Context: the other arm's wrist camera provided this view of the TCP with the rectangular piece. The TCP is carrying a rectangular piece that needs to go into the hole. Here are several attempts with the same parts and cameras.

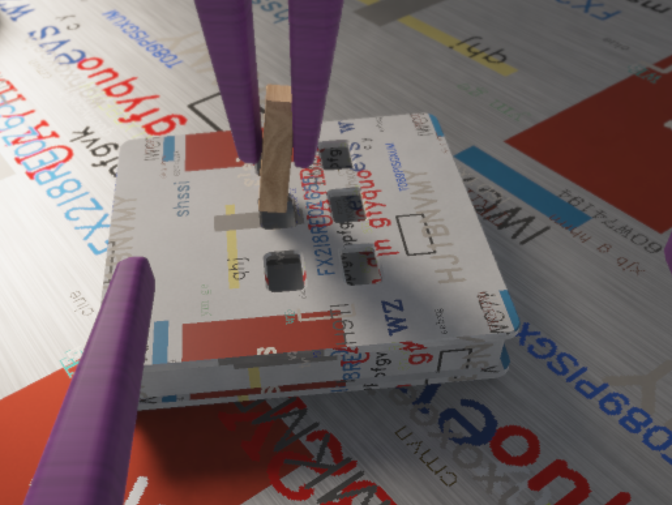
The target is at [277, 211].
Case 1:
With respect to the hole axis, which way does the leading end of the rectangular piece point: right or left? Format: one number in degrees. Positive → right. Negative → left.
-8

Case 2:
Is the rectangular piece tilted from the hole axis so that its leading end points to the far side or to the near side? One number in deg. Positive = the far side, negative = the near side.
-11

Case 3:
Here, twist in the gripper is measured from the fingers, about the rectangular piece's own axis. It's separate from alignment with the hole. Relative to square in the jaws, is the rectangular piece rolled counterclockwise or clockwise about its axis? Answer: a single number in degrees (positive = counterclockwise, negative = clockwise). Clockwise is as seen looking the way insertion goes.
12
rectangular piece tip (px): [272, 201]

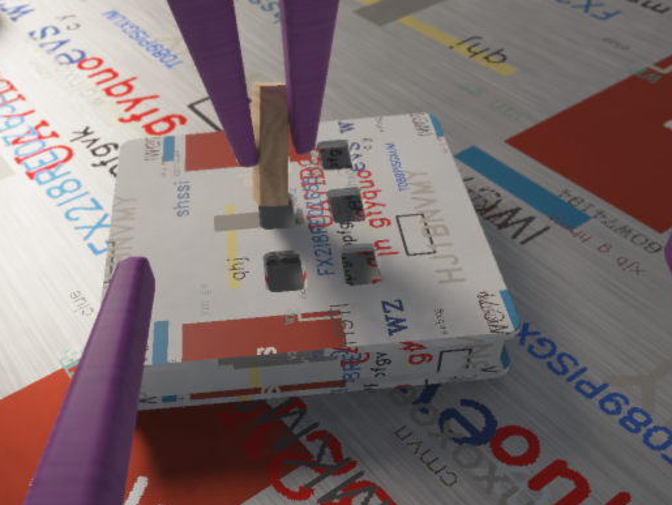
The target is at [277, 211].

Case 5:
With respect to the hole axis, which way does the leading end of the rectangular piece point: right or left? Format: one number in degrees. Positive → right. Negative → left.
-4

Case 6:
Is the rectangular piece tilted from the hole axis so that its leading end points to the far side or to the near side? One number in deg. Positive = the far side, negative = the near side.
-27

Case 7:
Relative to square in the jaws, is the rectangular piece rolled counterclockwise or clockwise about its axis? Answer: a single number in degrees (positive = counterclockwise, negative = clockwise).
5
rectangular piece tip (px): [269, 201]

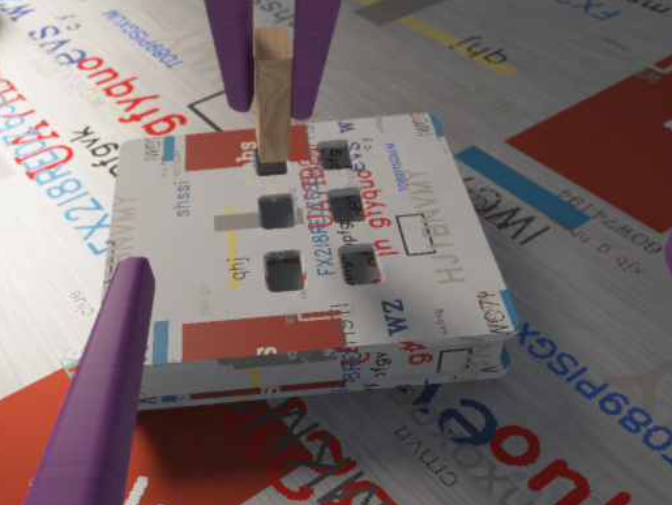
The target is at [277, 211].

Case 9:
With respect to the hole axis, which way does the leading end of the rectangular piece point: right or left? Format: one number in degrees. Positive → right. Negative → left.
-3

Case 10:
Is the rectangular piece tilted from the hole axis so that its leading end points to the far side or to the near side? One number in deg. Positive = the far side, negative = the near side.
8

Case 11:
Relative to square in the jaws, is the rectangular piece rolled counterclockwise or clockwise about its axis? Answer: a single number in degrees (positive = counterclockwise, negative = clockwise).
18
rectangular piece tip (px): [272, 145]

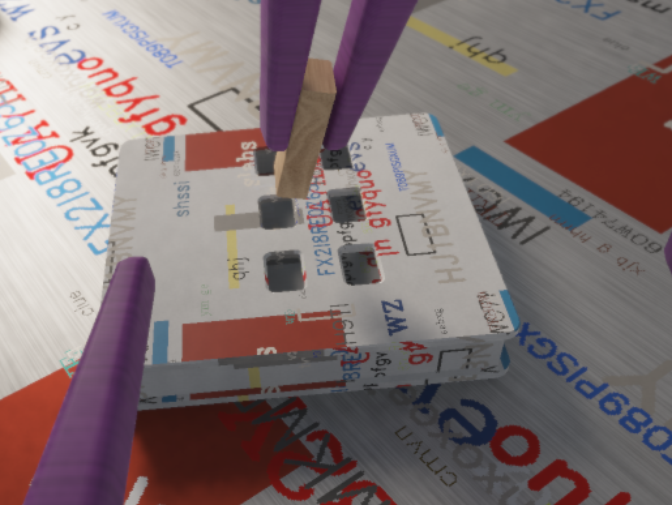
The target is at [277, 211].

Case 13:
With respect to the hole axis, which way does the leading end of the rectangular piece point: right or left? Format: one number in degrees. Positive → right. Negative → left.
-13

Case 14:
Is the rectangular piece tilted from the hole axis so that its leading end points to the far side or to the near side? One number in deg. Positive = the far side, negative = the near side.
5

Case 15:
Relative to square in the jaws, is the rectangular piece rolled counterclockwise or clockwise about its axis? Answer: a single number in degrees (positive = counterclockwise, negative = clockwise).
-11
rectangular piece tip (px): [290, 181]

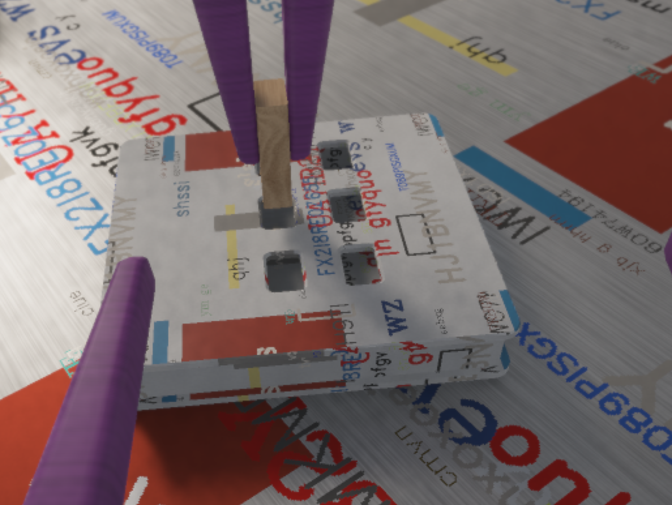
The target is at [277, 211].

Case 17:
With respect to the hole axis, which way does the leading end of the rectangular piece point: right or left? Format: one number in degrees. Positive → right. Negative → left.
0

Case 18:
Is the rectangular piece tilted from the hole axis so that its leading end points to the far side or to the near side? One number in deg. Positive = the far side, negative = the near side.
0

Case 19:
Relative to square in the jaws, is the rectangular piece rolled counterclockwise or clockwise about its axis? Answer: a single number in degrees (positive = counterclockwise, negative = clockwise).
0
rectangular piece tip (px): [276, 193]

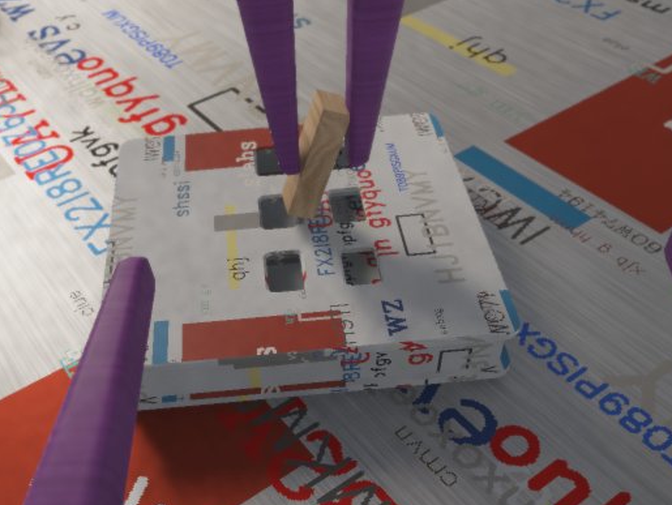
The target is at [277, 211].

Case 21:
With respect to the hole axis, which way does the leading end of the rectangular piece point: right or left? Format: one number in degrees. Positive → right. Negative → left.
-19

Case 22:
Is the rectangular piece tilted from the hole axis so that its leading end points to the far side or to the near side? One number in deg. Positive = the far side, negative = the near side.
-9

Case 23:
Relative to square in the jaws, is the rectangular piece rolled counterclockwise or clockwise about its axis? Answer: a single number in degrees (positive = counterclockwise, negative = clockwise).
1
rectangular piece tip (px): [297, 205]

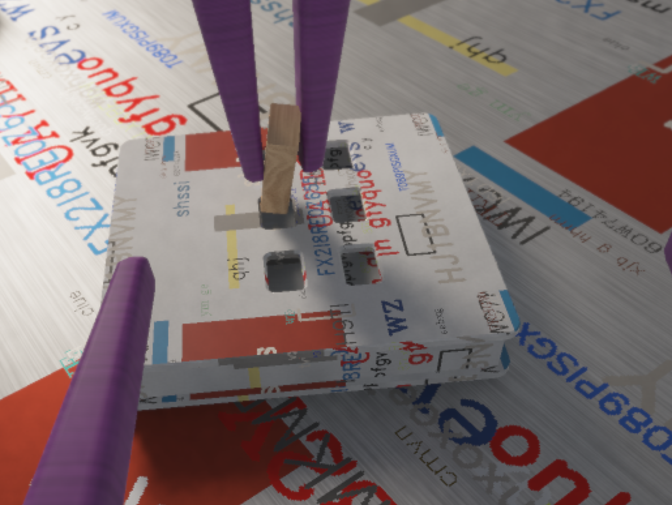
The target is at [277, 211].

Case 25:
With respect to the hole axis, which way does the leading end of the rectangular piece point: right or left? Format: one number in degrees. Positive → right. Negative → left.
-6

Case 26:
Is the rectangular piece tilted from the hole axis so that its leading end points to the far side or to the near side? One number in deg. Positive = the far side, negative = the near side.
20

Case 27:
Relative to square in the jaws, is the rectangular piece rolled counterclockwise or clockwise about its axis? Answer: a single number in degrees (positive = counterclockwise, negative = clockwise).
-16
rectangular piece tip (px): [275, 194]

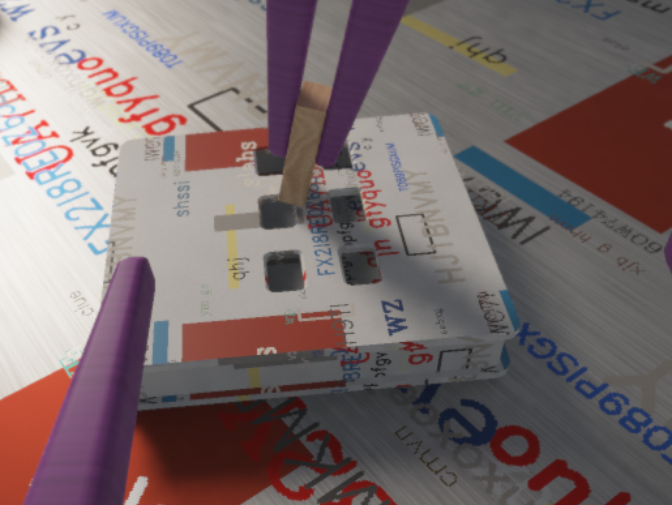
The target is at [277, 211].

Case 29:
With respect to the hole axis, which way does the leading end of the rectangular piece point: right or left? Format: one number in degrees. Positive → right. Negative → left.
-11

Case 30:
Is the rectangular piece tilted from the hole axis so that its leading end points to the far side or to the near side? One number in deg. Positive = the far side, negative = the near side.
2

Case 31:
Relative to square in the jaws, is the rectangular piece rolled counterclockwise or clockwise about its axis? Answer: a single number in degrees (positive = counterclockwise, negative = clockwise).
-1
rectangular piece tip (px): [294, 190]
